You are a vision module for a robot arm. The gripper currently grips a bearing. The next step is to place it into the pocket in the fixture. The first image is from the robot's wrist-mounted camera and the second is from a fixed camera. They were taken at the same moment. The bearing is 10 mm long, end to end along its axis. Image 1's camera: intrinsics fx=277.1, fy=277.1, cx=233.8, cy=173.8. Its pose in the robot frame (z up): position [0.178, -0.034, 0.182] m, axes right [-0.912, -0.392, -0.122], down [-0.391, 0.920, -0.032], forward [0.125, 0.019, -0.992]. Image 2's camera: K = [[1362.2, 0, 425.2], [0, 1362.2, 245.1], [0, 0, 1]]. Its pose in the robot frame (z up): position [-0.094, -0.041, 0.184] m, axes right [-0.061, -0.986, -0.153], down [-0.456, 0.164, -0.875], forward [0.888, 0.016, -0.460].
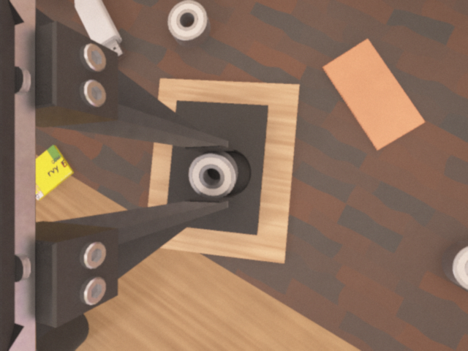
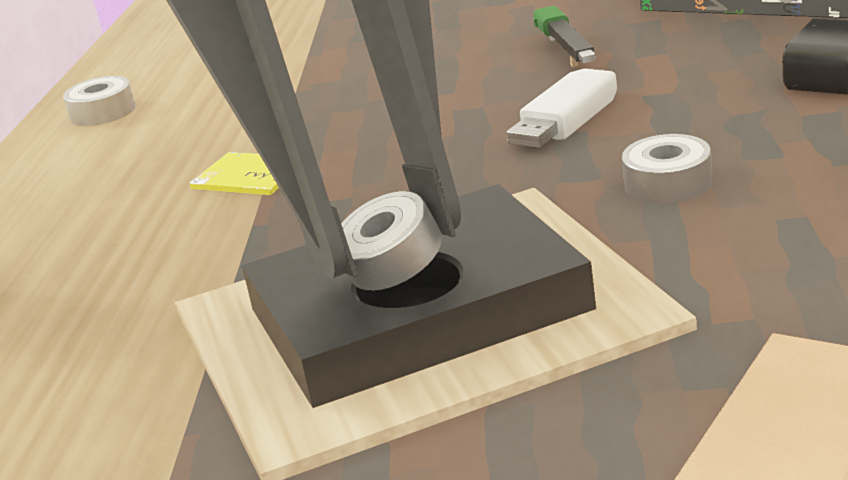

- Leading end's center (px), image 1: (215, 171)
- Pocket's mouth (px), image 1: (226, 172)
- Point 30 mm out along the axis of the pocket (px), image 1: (217, 170)
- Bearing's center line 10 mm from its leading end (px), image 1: (211, 176)
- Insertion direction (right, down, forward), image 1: [0.12, 0.03, 0.99]
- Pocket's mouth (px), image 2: (407, 278)
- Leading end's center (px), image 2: (395, 254)
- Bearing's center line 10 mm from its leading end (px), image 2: (377, 225)
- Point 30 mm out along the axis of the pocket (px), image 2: (387, 169)
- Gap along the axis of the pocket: 4.1 mm
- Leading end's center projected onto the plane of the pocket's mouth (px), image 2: (398, 269)
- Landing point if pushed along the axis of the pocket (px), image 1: (216, 172)
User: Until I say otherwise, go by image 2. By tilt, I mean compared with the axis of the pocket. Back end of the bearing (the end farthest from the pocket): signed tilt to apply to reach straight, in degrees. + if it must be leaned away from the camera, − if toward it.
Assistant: 5°
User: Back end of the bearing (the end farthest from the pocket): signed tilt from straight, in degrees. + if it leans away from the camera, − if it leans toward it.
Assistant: -5°
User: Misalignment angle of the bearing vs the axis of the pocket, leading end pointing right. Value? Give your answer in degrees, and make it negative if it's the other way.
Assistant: 17
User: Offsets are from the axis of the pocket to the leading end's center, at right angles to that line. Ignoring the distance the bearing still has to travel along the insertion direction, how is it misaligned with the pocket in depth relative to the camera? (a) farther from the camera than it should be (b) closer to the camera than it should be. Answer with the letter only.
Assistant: a
